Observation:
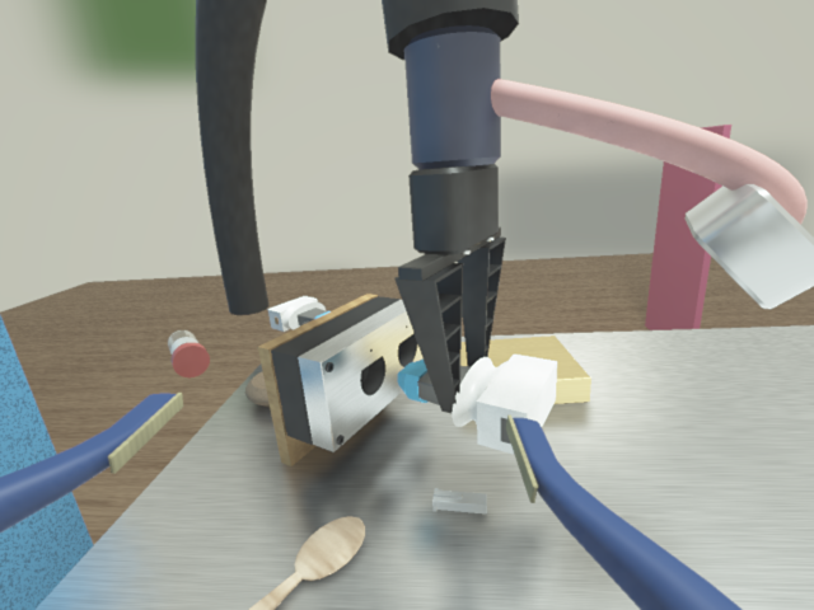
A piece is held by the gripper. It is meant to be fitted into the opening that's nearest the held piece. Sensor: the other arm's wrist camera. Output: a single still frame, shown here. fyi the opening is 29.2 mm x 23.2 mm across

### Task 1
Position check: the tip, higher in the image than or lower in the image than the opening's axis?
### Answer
higher
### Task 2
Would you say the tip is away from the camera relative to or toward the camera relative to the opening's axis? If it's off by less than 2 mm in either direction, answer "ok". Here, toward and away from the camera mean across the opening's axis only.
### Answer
toward
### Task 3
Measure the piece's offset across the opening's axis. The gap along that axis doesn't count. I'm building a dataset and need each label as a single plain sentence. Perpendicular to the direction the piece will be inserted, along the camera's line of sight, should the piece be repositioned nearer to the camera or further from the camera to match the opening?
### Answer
It should be repositioned further from the camera.
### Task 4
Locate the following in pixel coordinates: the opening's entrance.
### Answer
(373, 374)
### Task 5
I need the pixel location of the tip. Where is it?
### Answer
(404, 374)
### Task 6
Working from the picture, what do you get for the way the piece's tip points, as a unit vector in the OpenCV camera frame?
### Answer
[-0.85, -0.11, 0.51]
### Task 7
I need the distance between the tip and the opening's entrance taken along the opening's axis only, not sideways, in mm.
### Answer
26.2 mm
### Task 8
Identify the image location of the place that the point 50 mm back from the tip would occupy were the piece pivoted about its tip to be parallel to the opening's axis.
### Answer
(478, 391)
